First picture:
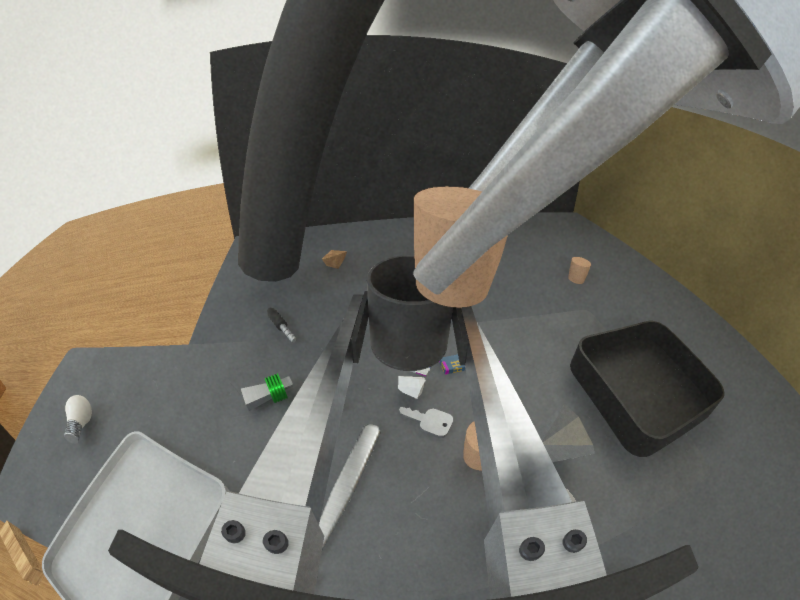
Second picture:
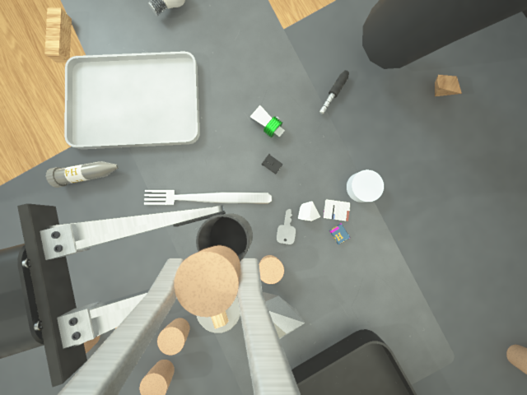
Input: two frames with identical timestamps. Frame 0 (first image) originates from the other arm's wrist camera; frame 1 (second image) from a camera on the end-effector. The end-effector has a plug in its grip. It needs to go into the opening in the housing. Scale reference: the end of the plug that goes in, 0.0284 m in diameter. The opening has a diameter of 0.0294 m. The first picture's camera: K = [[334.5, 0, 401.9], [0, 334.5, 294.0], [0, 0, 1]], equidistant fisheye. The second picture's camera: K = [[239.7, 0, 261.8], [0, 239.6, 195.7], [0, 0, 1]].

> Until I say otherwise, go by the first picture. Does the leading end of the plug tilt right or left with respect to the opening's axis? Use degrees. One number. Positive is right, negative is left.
-1.7
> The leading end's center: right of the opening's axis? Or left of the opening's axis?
right
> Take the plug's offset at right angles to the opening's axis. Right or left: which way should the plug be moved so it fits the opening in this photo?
left
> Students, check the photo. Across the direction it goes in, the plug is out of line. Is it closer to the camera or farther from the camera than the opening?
Closer
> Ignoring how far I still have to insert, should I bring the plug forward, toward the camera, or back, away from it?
I should bring it back.
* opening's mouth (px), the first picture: (411, 276)
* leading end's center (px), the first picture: (452, 284)
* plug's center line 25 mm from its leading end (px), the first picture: (462, 217)
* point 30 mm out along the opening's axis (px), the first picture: (414, 196)
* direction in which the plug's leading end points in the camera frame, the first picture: [-0.04, 0.80, 0.60]
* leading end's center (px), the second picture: (219, 267)
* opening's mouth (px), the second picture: (222, 241)
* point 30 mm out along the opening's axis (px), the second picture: (210, 249)
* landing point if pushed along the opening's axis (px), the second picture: (219, 266)
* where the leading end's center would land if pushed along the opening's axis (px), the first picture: (452, 286)
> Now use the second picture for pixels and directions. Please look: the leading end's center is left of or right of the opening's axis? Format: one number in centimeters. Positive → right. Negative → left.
-0.15
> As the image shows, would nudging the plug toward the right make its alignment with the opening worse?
No
